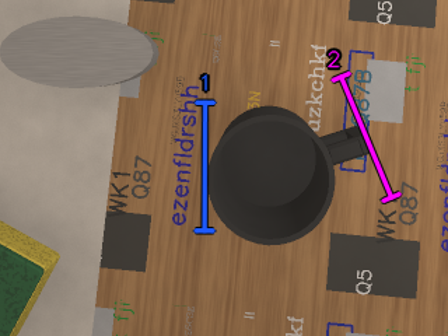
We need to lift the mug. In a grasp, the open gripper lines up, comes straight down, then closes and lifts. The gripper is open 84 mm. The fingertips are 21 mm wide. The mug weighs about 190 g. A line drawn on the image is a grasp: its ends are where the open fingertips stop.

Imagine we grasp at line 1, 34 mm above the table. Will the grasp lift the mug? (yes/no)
no
